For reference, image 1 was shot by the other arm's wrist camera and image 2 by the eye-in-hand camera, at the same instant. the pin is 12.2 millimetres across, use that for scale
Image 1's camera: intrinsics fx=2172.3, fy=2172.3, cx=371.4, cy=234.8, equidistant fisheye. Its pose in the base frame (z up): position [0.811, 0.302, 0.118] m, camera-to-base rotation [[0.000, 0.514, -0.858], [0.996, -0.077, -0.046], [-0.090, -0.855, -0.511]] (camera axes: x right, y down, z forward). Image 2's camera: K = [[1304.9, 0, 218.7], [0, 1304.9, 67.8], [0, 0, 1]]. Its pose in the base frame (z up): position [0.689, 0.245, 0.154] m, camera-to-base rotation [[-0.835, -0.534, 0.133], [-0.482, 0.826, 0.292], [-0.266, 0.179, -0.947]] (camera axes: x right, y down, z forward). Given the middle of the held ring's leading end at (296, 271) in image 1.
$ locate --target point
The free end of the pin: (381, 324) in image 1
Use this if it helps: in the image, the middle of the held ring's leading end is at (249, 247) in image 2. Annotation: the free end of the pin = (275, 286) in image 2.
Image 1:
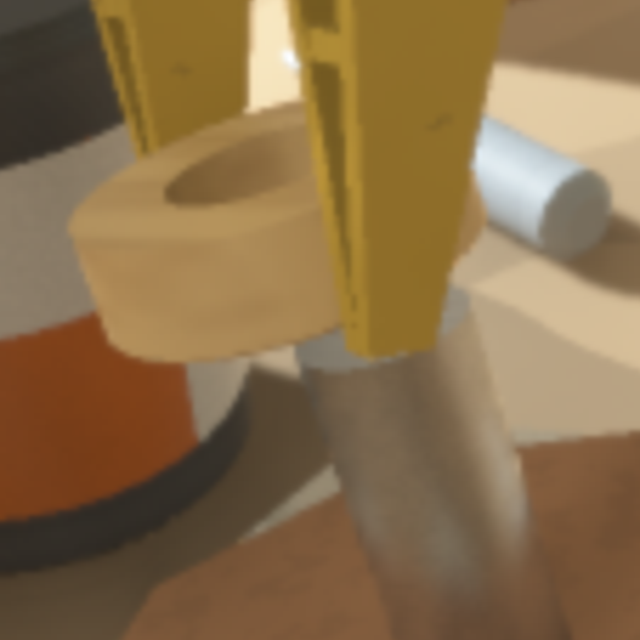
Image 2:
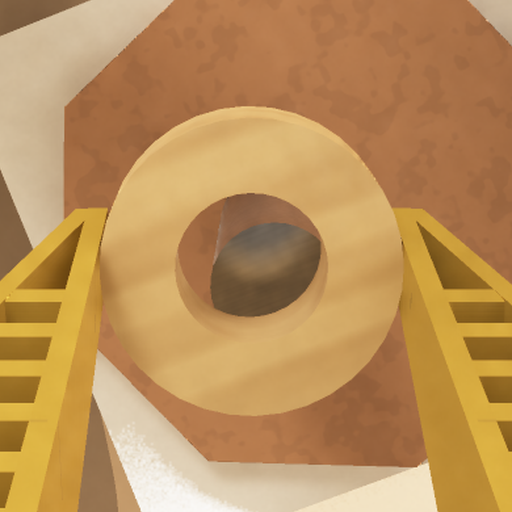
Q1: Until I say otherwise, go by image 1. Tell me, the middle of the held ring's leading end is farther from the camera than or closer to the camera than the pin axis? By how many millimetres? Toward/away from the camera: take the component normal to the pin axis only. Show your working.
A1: Image 1: leading end at (296, 271), pin at (381, 324)
Image 2: leading end at (249, 247), pin at (275, 286)
Let g be the gap along the axis, d the offset away from image 1's camera, and s the offset to the right in image 1
s ≈ -4.2 mm
In image 1 it looks 4.8 mm out along the axis: 0.92 g + 0.39 d + 0.01 s = 4.8
In image 2 it looks -2.2 mm across the axis (right is positive): 0.92 d - 0.39 s = -2.2
Solving: g = 7.0 mm, d = -4.2 mm
So: Closer, 4.2 mm
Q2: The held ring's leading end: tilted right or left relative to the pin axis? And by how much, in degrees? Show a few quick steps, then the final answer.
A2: Leading end at (296, 271)
10 mm back along its center line: (247, 126)
If it were straight, that would be at (248, 128)
The difference has a component of 0.5 px left
At about 16.18 px/mm, that's 0.5 / 16.18 = 0.0 mm
Its back end leans asin(0.0 / 10) = 0° that way
So: 0°
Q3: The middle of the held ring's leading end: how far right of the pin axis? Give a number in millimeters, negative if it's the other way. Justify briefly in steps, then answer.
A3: Leading end at (296, 271), pin at (381, 324)
Gap along the axis ≈ 7.1 mm
Pushed straight on, it lands at (328, 368)
Its miss has a component of 63.9 px left
Scale that way ≈ 15.3 px/mm
Offset = 63.9 / 15.3 = 4.2 mm
So: -4.2
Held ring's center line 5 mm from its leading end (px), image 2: (250, 261)
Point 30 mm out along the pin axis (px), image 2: (278, 394)
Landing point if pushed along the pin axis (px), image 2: (250, 229)
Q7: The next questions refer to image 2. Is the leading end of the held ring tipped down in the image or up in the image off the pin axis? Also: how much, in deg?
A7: Up, 1°
